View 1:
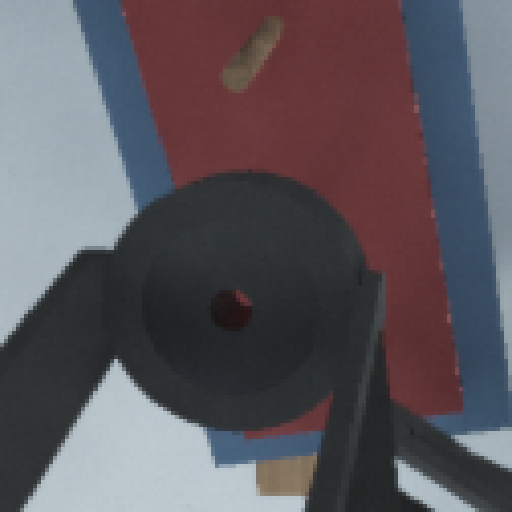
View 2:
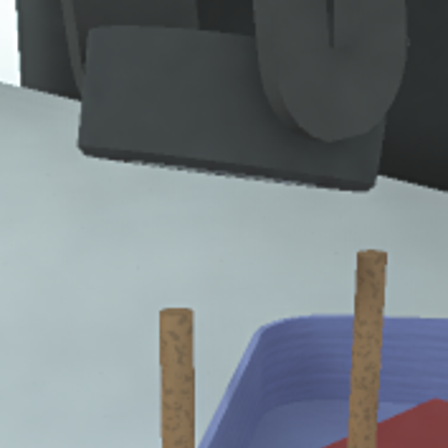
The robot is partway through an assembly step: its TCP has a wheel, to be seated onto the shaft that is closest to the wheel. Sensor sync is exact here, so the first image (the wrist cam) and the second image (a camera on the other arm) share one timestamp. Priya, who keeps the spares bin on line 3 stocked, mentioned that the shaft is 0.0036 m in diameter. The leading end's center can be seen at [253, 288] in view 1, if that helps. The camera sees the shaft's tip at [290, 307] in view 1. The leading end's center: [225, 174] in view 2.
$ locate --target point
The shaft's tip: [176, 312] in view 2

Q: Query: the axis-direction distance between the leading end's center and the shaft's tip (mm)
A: 12.5
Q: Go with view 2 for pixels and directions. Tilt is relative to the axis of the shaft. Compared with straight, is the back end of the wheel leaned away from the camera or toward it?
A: Away from the camera
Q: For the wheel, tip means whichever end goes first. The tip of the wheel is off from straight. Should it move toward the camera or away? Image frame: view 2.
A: away
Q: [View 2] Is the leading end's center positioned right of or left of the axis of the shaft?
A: Right
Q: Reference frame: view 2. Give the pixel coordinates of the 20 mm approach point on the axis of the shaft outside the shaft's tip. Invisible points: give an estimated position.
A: [174, 108]
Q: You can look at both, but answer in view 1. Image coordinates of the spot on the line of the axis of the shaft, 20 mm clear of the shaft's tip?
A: [272, 375]
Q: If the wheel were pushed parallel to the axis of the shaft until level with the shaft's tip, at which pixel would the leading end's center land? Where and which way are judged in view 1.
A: [266, 251]
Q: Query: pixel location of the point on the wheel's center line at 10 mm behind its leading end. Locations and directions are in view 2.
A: [238, 72]
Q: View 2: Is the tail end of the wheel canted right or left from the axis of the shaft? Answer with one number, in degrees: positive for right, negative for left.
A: 8
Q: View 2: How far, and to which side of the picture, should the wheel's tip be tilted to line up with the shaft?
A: 8° to the right
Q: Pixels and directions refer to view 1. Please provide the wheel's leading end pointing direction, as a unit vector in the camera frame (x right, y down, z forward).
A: [0.04, -0.24, 0.97]
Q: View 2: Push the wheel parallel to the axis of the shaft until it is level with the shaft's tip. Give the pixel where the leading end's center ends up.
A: [224, 291]
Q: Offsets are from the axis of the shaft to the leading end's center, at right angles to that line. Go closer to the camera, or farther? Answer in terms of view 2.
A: Closer.
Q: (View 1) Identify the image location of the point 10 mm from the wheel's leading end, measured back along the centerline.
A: [235, 306]
